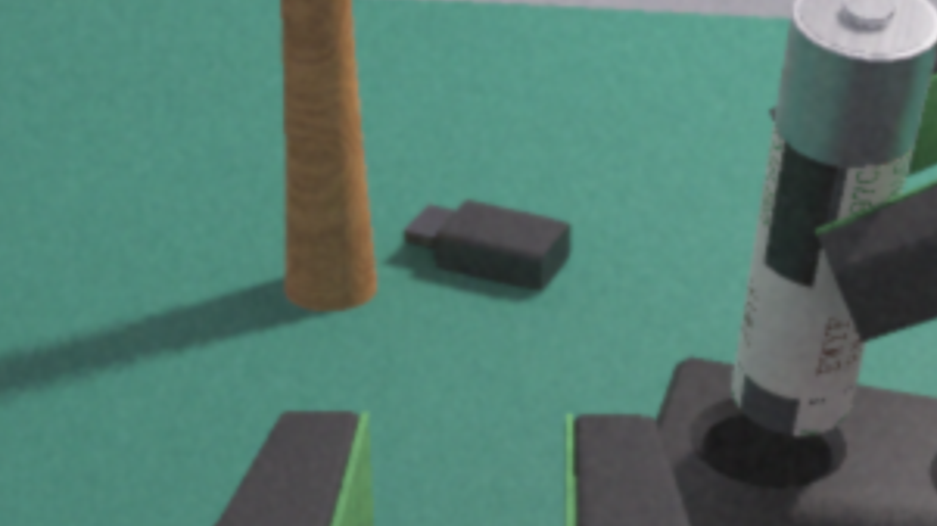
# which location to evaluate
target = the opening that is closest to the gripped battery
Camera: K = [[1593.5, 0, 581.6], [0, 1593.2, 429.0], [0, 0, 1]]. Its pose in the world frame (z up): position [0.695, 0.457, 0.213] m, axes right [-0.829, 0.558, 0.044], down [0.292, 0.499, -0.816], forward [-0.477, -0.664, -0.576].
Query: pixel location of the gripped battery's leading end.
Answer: [791, 392]
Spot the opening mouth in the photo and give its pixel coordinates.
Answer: [768, 440]
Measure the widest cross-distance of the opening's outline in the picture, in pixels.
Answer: 132 px
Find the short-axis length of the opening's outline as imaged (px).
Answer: 75 px
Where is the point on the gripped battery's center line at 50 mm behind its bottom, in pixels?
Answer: [846, 117]
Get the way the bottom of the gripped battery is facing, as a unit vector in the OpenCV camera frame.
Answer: [-0.05, 0.69, 0.72]
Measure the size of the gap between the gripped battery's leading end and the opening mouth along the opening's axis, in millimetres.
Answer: 9 mm
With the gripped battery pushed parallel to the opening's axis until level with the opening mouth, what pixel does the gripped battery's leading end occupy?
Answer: [784, 439]
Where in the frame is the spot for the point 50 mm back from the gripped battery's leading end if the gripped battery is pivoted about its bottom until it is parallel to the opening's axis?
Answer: [836, 80]
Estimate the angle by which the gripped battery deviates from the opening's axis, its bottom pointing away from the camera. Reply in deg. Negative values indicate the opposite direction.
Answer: +11
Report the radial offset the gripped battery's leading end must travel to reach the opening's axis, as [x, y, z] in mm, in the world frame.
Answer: [2.3, -1.3, 0.0]
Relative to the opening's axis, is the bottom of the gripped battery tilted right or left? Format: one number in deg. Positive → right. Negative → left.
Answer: -2
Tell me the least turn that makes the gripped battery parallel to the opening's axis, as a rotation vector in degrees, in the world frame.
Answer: [9, -6, 0]
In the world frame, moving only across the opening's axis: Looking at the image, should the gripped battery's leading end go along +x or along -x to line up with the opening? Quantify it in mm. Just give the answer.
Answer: +x, 2 mm
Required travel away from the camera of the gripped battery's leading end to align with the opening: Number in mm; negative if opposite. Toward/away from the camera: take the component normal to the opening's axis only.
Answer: -1
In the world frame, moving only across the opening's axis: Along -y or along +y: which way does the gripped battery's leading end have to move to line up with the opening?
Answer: -y
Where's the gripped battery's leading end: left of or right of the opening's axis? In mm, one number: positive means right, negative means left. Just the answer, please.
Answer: +3
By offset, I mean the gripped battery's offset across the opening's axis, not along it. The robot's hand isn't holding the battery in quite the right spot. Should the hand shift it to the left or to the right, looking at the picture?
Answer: It should shift it to the left.
